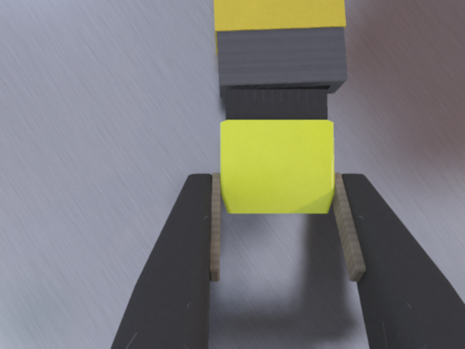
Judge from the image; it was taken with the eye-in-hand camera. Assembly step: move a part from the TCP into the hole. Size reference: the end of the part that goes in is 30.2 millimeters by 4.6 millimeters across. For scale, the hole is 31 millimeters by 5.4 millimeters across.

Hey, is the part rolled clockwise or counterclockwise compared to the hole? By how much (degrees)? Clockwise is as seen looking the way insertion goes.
Counterclockwise, 1 degree

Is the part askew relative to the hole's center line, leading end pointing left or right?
Right

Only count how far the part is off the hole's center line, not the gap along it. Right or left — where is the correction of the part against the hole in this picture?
Right

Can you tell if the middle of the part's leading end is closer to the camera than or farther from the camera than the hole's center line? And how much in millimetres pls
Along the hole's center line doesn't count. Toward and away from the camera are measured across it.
Closer, 5 mm

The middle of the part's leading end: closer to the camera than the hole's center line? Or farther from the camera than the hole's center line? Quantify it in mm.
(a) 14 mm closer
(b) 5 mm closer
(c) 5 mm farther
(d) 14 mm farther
b

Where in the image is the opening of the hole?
(280, 89)

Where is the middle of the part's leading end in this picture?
(275, 91)

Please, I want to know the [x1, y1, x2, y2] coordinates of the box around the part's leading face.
[225, 88, 327, 93]

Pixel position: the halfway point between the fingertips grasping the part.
(275, 178)

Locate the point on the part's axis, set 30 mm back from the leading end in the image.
(276, 190)

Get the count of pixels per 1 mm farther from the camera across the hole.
1.0

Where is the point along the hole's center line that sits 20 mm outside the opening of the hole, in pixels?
(283, 152)

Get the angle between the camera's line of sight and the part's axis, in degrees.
73 degrees

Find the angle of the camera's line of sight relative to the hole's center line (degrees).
72 degrees

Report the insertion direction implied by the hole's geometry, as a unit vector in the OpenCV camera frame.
[-0.04, -0.99, 0.10]

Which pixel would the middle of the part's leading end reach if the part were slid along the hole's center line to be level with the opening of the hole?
(275, 85)
